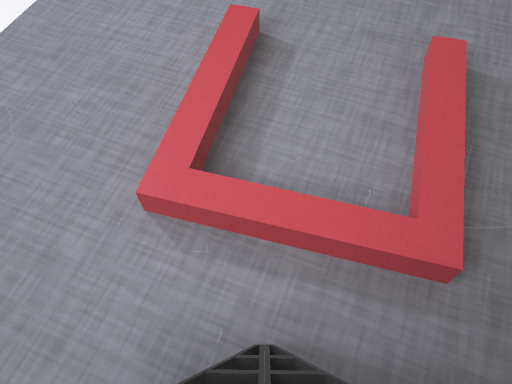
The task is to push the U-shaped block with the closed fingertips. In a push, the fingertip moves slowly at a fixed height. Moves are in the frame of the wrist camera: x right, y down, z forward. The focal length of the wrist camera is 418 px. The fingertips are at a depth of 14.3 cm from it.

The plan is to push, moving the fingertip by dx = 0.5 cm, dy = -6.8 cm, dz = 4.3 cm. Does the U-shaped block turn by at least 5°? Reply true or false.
true
